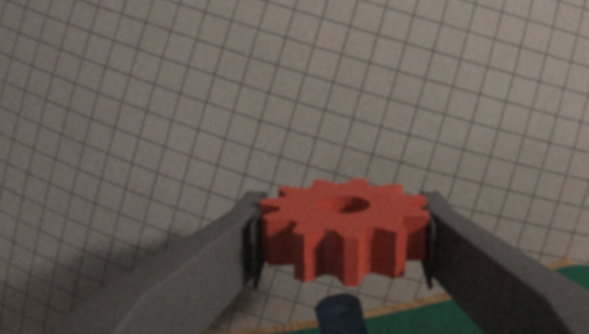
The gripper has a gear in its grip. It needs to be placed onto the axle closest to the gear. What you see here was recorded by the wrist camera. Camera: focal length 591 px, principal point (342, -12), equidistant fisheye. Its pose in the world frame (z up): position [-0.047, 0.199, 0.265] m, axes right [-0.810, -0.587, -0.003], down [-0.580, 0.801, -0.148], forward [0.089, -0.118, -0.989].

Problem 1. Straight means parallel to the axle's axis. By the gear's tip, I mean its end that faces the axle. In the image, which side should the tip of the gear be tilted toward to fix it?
Right
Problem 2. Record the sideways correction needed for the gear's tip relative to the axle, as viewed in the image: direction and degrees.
Right, 11°
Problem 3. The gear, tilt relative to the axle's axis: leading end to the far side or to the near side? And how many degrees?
10° to the far side
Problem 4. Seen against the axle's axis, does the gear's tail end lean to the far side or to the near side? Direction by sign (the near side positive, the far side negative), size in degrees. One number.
10
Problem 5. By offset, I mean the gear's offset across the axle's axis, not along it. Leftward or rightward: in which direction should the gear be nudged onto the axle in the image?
Leftward
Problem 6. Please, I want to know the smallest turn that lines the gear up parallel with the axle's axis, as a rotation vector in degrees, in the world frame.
[6, 6, 12]
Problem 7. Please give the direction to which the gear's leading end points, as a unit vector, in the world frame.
[-0.58, 0.80, -0.15]
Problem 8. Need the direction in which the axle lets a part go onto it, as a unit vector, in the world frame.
[-0.74, 0.67, 0.00]
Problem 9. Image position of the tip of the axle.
(336, 300)
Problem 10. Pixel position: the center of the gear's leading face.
(344, 247)
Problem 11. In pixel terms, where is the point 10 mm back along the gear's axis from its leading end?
(344, 213)
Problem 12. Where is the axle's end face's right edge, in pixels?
(354, 296)
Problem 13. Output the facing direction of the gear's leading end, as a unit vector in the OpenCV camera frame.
[0.00, 1.00, 0.00]
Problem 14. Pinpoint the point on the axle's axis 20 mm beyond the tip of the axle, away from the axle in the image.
(320, 233)
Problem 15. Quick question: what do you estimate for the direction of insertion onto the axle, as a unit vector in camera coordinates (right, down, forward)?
[0.21, 0.97, -0.15]
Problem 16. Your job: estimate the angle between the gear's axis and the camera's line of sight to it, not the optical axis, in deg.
65
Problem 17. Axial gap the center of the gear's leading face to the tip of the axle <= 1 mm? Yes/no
no
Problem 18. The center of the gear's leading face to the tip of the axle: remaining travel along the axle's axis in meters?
0.015 m
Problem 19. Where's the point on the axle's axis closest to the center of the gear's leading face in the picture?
(324, 251)
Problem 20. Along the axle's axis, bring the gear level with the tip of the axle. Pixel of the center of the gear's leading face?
(355, 296)
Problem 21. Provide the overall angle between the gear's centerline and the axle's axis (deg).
15
